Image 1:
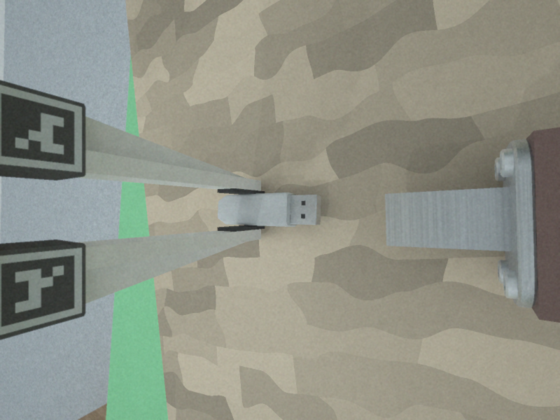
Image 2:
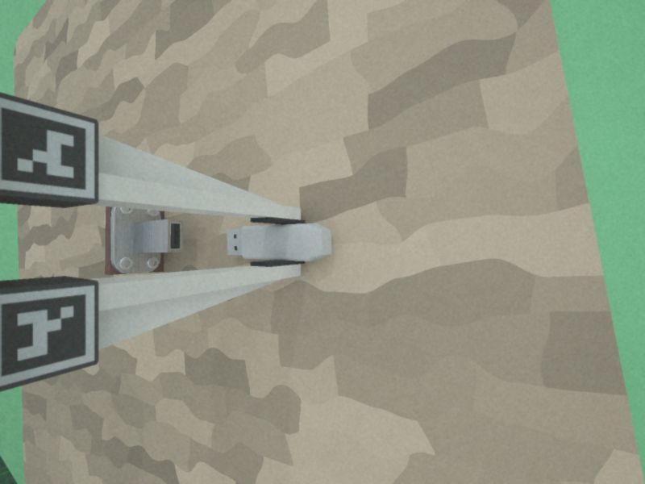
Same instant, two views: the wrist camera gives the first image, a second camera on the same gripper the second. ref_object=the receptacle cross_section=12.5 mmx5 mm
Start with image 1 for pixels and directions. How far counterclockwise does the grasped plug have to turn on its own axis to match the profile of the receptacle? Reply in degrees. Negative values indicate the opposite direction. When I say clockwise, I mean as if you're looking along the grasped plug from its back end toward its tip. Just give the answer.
-4
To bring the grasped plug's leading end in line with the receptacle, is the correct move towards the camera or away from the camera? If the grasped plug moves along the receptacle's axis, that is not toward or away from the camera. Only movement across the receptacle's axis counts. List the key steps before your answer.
Image 1: tip at x=318, y=209, receptacle at x=388, y=219
Image 2: tip at x=230, y=242, receptacle at x=175, y=236
Let g be the gap along the axis, d the offset away from image 1's camera, and s the offset downward in image 1
s ≈ -3.7 mm
In image 1 it looks 26.0 mm out along the axis: 0.98 g - 0.22 d = 26.0
In image 2 it looks 22.9 mm out along the axis: 0.56 g + 0.83 d + 0.05 s = 22.9
Solving: g = 28.5 mm, d = 8.6 mm
Final answer: Towards
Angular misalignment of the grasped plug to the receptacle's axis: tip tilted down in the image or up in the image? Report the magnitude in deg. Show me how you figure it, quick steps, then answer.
Tip at x=318, y=209
50 mm back along its center line: x=226, y=209
If it were straight, that would be at x=227, y=212
The difference has a component of 2.5 px up in the image
At about 2.01 px/mm, that's 2.5 / 2.01 = 1.2 mm
Its back end leans asin(1.2 / 50) = 1° that way, so its tip points down in the image
Final answer: 1° down
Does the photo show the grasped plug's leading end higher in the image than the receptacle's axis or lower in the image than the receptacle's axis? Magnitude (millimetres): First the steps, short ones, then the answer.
Tip at x=318, y=209, receptacle at x=388, y=219
Gap along the axis ≈ 28.6 mm
Pushed straight in, it lands at x=394, y=207
Its miss has a component of 11.2 px up in the image
Scale that way ≈ 3.05 px/mm
Offset = 11.2 / 3.05 = 3.7 mm
Final answer: 3.7 mm higher
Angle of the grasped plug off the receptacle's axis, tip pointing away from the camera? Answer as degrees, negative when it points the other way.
1
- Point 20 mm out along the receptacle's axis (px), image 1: x=329, y=219
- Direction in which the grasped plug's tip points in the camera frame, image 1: [0.84, 0.00, -0.54]
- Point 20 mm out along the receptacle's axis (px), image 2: x=202, y=234
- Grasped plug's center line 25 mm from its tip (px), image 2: x=271, y=242
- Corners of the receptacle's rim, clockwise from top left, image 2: x=170, y=222, x=180, y=223, x=180, y=248, x=170, y=248
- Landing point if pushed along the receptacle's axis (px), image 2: x=191, y=243
